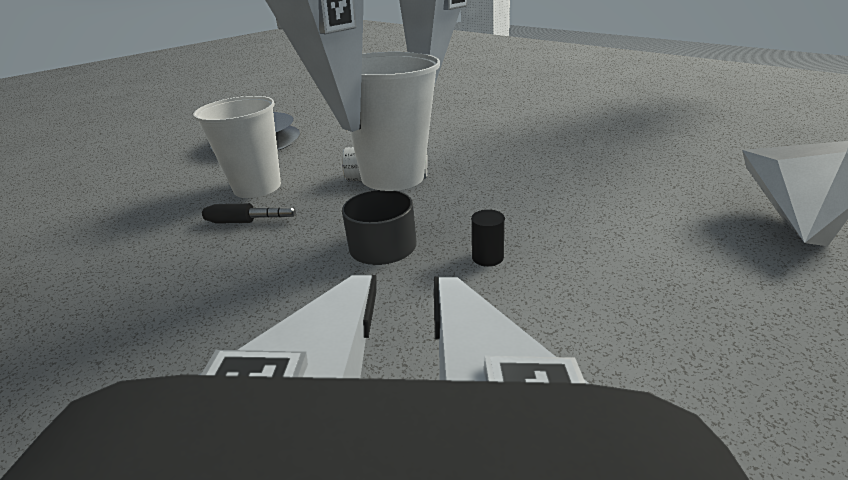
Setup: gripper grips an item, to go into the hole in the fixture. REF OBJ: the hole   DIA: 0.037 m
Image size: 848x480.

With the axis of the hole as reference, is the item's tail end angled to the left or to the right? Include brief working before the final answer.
Tip at (392, 177)
50 mm back along its center line: (387, 84)
If it were straight, that would be at (382, 85)
The difference has a component of 5.0 px to the right
At about 2.02 px/mm, that's 5.0 / 2.02 = 2.5 mm
Its tail end leans asin(2.5 / 50) = 3° that way, so its tip points to the left
Final answer: right
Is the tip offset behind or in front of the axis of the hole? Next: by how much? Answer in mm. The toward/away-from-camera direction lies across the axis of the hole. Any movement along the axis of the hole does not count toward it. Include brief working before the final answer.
Tip at (392, 177), hole at (377, 205)
Gap along the axis ≈ 12.4 mm
Pushed straight in, it lands at (395, 197)
Its miss has a component of 5.9 px away from the viewer
Scale that way ≈ 0.83 px/mm
Offset = 5.9 / 0.83 = 7.1 mm
Final answer: 7.1 mm behind
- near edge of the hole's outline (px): (378, 221)
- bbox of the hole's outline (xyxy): [344, 190, 410, 222]
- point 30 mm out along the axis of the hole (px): (370, 154)
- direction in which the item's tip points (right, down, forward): [0.02, 0.85, 0.53]
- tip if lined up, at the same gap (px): (374, 184)
